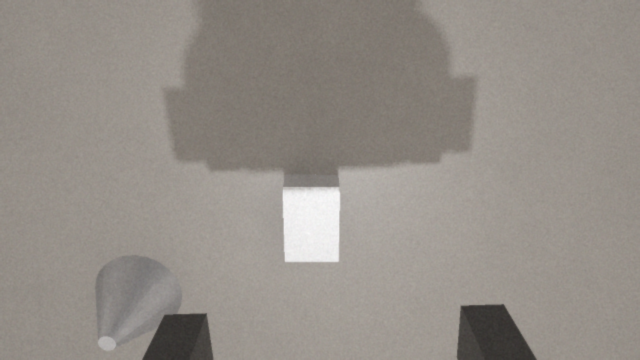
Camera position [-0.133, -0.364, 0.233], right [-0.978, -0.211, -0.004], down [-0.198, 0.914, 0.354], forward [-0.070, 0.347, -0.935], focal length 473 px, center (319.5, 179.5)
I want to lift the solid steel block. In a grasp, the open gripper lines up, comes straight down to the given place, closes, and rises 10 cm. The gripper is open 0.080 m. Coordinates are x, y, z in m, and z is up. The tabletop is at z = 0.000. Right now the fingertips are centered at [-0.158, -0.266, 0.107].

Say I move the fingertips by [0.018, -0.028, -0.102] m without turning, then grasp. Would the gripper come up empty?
Yes.

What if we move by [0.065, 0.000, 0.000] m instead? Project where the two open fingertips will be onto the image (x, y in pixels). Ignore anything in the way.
[6, 302] and [258, 294]

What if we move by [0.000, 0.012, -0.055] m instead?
[235, 276] and [416, 270]
